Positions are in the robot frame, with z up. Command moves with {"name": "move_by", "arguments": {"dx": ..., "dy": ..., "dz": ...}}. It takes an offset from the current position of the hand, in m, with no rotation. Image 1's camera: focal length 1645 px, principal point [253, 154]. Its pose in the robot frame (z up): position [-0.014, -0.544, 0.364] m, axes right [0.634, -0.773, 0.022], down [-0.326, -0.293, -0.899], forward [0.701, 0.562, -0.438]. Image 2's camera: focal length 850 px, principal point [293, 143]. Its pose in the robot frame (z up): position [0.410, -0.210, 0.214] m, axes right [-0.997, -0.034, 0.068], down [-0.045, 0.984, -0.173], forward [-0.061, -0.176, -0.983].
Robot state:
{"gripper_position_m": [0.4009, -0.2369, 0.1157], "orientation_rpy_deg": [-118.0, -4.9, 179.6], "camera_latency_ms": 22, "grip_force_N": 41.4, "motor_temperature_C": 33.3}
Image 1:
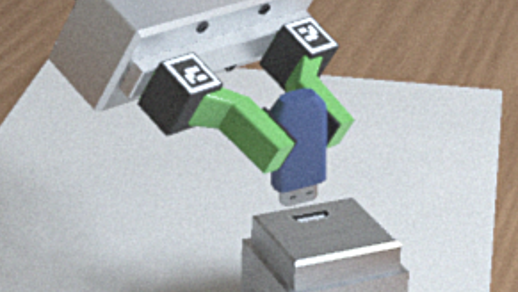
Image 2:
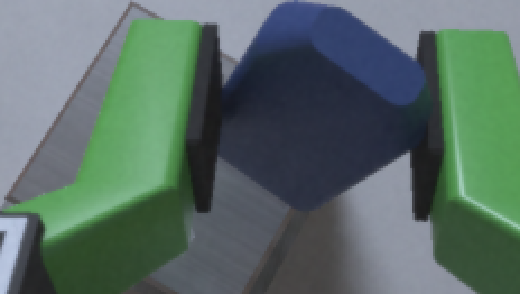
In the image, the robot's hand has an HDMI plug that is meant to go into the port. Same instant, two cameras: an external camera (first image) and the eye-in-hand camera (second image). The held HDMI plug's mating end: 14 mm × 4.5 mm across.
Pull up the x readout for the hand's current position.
0.4009
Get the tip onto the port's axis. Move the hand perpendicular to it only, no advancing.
{"name": "move_by", "arguments": {"dx": 0.0161, "dy": 0.0061, "dz": 0.0000}}
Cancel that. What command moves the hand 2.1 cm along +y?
{"name": "move_by", "arguments": {"dx": 0.0000, "dy": 0.0210, "dz": 0.0000}}
